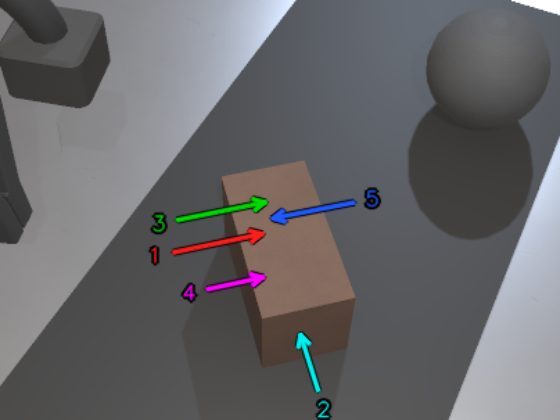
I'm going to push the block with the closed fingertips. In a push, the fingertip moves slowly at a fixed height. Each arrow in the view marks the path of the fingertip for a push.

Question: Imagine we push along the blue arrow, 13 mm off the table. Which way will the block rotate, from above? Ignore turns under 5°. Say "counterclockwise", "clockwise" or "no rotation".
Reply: counterclockwise
